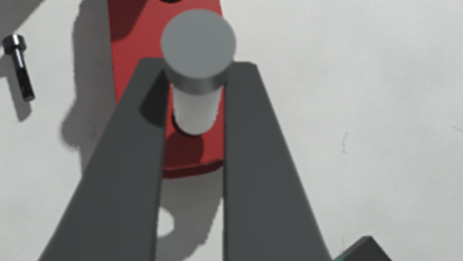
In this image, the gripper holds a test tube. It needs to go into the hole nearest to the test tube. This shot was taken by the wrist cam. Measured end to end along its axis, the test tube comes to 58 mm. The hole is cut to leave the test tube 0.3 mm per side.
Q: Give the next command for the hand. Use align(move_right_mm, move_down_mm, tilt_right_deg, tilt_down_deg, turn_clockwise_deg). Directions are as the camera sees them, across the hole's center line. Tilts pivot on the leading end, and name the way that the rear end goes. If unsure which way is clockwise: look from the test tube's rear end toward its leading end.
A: align(-1.2, -0.7, 0, 0, 0)

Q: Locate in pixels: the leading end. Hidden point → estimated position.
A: (195, 115)

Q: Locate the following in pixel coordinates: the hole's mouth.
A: (191, 118)

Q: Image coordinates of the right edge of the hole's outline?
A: (211, 118)

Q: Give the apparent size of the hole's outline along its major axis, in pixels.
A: 41 px

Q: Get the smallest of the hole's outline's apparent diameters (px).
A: 38 px

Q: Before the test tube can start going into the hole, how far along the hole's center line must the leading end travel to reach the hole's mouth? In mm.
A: Unclear when looking along the axis: about 2 to 19 mm. A side view would settle it.

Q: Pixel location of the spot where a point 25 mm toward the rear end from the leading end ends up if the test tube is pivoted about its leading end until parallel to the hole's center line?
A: (196, 92)

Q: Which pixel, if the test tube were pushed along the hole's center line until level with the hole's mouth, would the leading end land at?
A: (195, 120)
